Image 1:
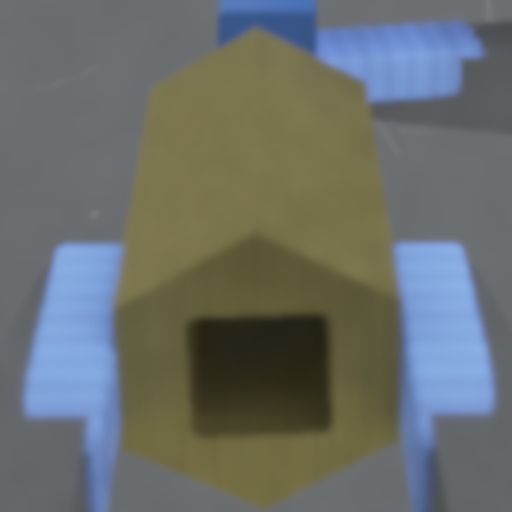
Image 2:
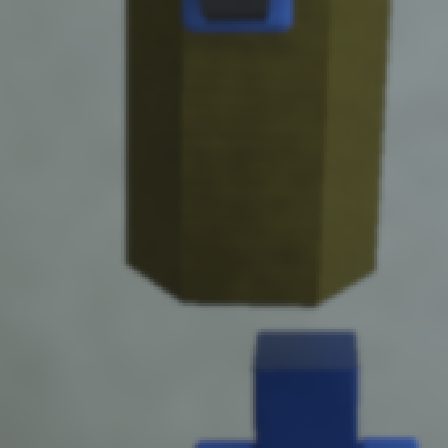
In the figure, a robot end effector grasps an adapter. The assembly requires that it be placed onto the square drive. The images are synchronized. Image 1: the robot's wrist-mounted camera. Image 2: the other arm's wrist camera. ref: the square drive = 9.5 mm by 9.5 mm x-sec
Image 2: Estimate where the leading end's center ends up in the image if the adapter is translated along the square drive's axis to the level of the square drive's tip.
(253, 346)

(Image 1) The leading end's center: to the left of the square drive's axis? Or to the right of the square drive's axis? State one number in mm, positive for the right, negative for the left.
-0.7

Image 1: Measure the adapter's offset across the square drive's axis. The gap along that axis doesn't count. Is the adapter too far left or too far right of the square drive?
left

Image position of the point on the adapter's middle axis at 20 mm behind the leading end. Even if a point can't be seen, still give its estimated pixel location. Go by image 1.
(260, 251)

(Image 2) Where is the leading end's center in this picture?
(251, 270)

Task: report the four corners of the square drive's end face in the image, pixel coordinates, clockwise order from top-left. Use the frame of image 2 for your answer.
(256, 330), (355, 330), (359, 368), (251, 369)

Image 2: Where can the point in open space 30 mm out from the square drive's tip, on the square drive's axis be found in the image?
(303, 20)

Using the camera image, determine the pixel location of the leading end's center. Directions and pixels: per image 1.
(260, 138)

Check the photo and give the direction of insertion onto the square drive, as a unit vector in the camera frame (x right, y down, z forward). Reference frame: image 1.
[-0.03, -0.39, 0.92]

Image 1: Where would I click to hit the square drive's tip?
(267, 56)

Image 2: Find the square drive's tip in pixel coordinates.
(306, 349)

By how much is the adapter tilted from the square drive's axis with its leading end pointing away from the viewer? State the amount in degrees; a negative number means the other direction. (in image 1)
2.7

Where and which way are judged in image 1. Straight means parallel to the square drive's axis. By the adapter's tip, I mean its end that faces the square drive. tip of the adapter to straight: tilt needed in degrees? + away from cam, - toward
-2.7°

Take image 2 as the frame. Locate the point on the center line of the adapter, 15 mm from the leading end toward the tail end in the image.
(255, 107)

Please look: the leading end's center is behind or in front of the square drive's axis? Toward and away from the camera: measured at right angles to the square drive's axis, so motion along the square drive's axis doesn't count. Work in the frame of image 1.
behind

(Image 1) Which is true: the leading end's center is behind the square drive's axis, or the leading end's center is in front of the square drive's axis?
behind

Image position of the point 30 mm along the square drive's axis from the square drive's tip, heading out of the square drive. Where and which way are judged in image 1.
(268, 227)

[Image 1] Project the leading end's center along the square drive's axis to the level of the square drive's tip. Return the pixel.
(260, 101)

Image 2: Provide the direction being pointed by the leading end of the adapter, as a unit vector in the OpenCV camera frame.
[-0.04, 0.96, 0.27]

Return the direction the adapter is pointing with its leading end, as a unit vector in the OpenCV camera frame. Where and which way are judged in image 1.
[-0.03, -0.34, 0.94]
